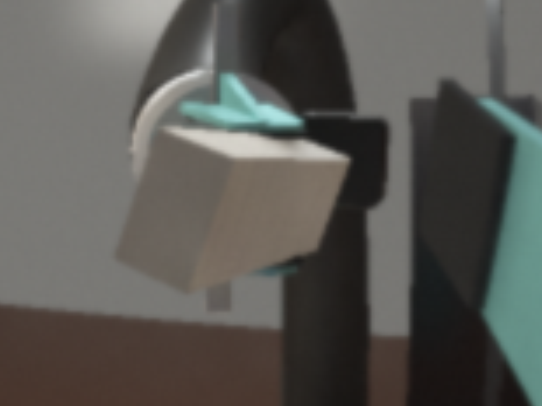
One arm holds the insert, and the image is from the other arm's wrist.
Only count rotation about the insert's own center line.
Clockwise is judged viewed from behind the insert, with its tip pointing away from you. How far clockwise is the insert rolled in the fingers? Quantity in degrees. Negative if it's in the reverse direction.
-17
